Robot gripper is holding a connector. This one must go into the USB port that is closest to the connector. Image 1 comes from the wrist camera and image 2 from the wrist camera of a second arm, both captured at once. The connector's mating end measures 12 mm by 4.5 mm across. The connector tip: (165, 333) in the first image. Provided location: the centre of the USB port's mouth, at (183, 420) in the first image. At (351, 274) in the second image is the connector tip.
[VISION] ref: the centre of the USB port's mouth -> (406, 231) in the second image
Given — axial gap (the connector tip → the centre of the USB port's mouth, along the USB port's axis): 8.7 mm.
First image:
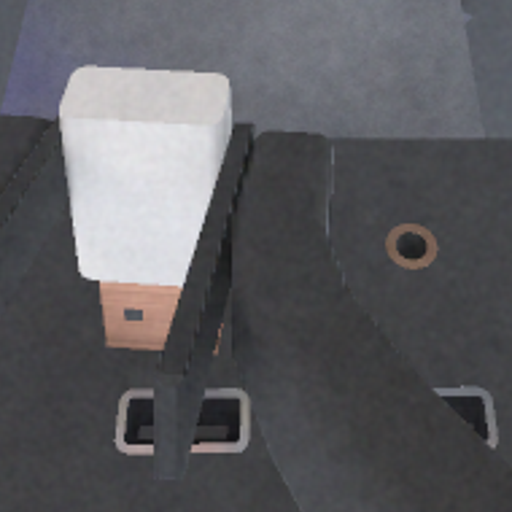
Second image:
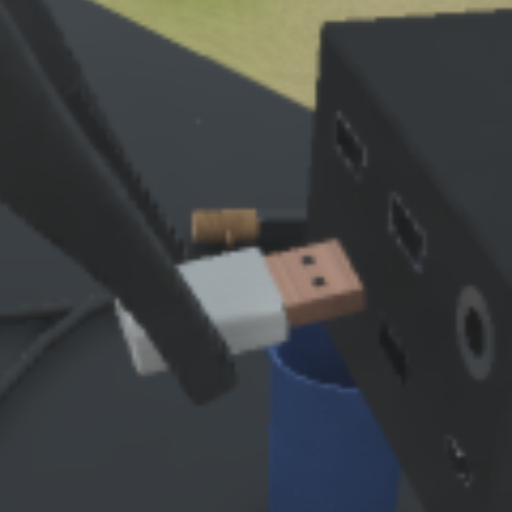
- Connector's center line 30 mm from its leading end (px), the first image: (148, 126)
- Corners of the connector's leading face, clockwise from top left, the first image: (115, 312), (223, 320), (217, 356), (106, 348)
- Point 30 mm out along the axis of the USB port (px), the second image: (208, 250)
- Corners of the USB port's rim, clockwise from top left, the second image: (393, 195), (422, 238), (419, 268), (390, 225)
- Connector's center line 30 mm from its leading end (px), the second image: (153, 321)
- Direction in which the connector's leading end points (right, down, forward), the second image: [0.97, -0.22, 0.13]
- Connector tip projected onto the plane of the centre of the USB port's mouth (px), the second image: (407, 268)
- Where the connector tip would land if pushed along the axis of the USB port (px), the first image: (169, 373)
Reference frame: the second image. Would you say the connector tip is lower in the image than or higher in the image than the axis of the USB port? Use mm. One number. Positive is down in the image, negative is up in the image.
5.4
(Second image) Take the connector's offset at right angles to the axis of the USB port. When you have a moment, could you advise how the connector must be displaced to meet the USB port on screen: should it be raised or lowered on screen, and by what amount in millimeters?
Raised, 5.4 mm
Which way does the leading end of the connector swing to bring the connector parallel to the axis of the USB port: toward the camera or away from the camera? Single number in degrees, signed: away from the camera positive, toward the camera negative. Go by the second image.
4
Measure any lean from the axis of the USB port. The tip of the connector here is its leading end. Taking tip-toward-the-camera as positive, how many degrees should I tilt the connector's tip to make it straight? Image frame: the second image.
-4 degrees
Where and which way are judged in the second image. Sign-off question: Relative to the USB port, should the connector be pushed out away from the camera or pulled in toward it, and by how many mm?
In toward the camera, 1.3 mm
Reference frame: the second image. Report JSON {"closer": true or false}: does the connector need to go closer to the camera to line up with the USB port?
{"closer": true}
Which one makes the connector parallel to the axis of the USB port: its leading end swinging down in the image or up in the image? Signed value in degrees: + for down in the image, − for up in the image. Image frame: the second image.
7
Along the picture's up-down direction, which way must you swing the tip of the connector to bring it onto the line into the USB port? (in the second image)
Downward
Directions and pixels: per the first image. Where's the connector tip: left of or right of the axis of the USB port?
Left
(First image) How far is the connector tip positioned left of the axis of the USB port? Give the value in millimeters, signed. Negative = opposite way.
0.9
